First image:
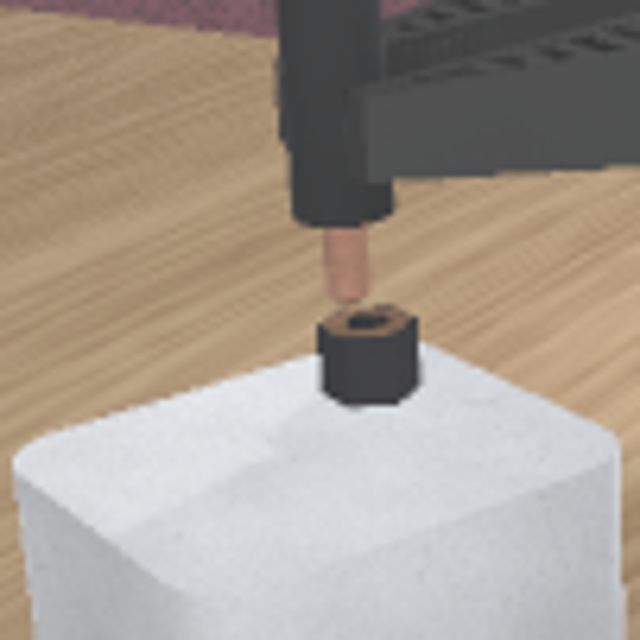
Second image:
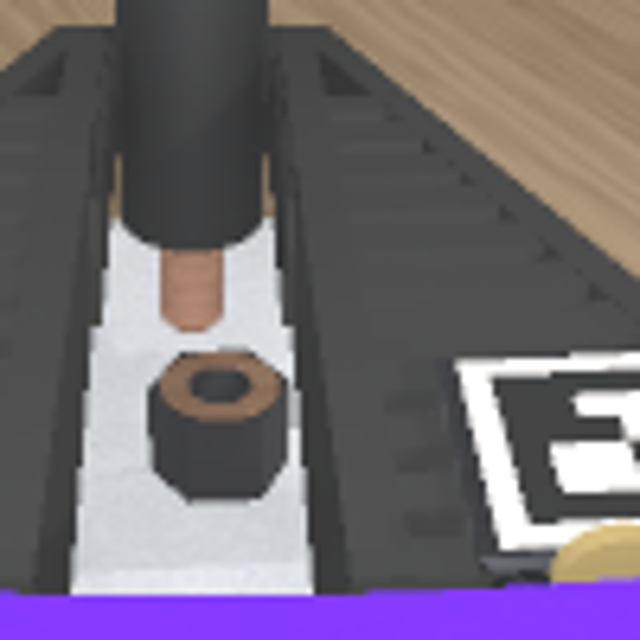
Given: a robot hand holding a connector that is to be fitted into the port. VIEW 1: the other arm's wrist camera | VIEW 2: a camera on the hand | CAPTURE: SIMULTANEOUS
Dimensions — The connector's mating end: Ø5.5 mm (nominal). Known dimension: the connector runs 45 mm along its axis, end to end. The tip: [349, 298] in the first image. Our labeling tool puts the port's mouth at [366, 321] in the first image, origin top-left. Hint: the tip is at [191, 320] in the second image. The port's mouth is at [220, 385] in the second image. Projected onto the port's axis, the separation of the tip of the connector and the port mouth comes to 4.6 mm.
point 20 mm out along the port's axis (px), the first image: [356, 167]
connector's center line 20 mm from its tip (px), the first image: [338, 139]
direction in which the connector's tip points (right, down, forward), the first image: [0.06, 0.94, 0.35]
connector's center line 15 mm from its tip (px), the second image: [191, 174]
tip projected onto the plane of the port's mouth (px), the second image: [191, 363]
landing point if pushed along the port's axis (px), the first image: [352, 333]
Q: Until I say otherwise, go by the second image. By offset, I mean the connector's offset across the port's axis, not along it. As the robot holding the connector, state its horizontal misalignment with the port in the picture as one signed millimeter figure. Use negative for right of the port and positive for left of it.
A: +3 mm
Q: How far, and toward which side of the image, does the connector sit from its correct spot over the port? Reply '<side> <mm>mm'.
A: left 3mm
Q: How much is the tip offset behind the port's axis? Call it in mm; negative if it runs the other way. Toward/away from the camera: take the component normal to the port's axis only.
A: 3
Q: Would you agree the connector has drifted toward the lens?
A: No
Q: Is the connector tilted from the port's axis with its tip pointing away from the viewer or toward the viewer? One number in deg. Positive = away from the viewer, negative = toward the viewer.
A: 0
